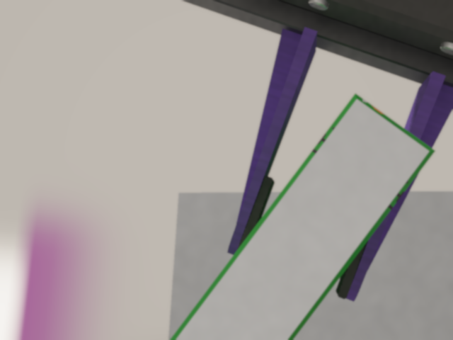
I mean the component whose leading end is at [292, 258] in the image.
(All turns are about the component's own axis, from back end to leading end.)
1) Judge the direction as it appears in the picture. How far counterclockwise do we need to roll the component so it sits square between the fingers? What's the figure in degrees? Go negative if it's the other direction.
16.4

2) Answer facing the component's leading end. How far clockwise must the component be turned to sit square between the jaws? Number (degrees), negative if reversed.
-16.4
